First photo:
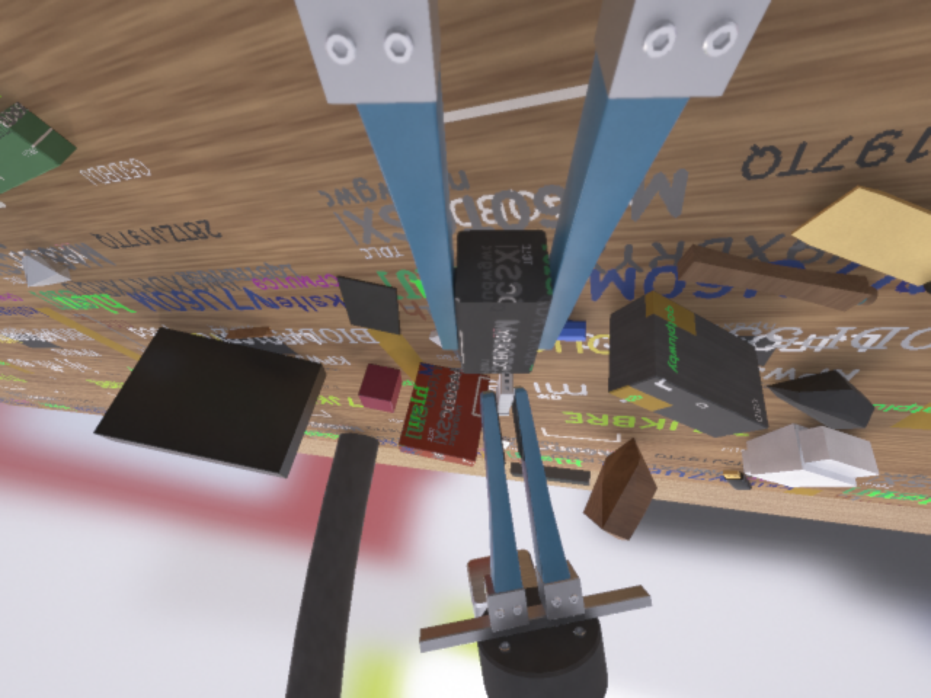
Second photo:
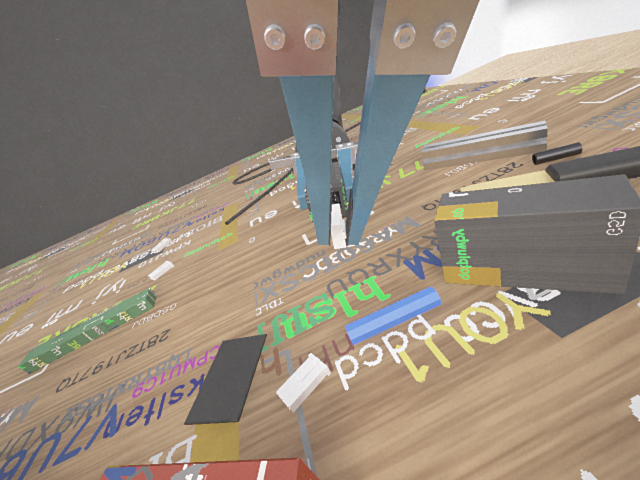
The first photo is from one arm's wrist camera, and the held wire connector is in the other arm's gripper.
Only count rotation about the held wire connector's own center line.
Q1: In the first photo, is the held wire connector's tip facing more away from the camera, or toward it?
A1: toward

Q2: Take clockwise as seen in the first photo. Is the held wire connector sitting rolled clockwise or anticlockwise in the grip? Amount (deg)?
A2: clockwise, 11.1°

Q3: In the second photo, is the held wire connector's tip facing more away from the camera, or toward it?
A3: away
